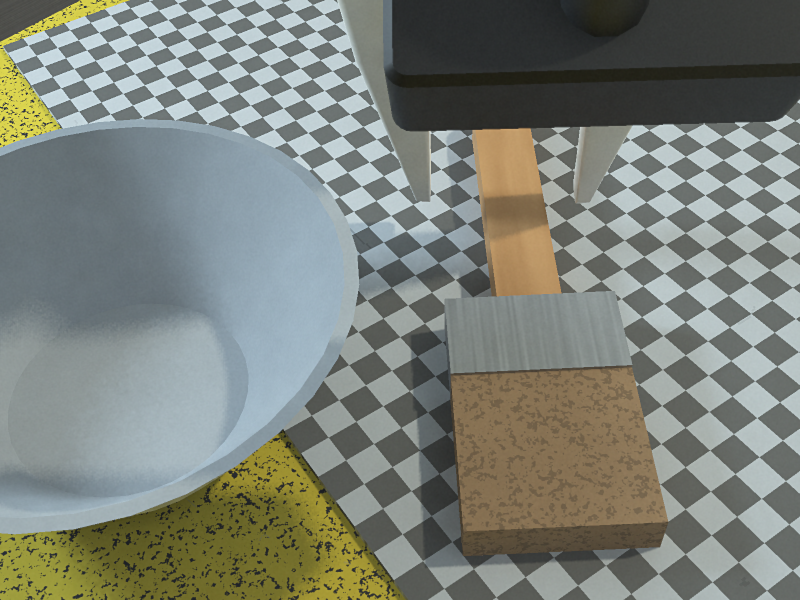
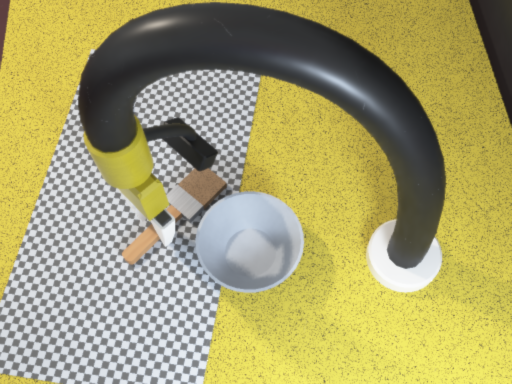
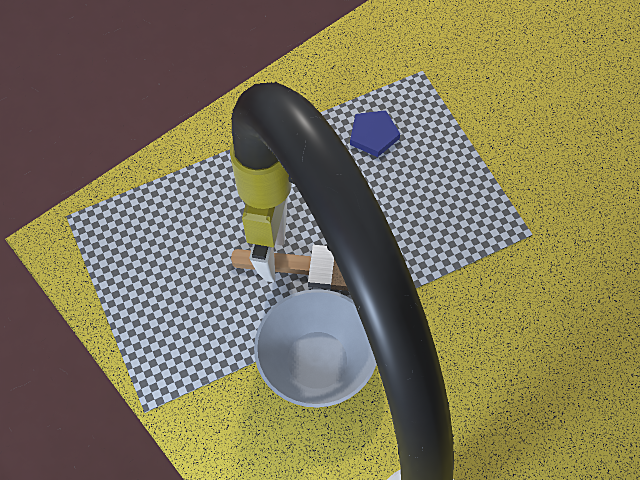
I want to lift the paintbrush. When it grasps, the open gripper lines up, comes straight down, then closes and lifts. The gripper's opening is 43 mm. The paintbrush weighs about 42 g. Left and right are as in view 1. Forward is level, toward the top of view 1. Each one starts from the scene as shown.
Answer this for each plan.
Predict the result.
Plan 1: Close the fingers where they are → The fingers miss it, and close on air.
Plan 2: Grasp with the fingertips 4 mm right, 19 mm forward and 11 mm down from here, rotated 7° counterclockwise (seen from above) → It's held firmly, and lifts cleanly.
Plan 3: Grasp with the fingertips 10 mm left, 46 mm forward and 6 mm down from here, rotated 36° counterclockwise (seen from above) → It slips out as the fingers close.
